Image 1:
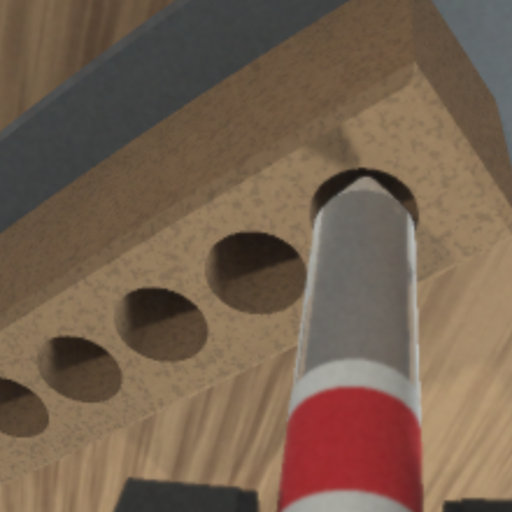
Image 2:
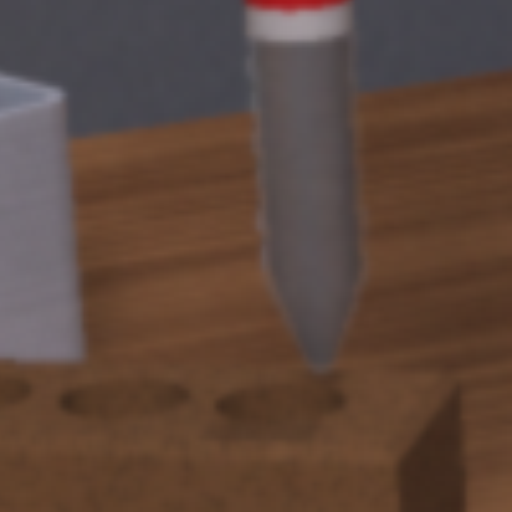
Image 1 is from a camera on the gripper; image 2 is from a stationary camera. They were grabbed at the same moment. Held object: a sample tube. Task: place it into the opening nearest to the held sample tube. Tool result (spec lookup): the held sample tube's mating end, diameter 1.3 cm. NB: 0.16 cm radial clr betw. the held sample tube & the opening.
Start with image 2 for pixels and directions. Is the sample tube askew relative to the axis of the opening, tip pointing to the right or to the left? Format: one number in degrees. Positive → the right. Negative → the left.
0
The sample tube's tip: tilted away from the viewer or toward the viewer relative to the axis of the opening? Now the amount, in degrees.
0°
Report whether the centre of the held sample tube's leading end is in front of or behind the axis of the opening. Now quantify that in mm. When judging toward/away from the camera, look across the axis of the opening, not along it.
Behind, 4.0 mm
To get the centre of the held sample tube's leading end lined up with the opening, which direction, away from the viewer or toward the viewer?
Toward
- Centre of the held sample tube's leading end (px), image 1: (366, 186)
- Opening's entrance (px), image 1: (363, 215)
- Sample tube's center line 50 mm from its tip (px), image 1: (352, 458)
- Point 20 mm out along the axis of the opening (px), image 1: (359, 299)
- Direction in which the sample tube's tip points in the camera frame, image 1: [0.02, -0.55, 0.83]
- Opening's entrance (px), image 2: (280, 403)
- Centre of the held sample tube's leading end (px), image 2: (321, 369)
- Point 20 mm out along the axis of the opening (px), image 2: (270, 246)
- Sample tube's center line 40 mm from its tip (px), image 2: (302, 53)
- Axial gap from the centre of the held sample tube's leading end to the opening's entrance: 2.8 mm
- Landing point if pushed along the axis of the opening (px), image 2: (323, 390)
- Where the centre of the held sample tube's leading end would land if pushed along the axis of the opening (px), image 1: (366, 176)
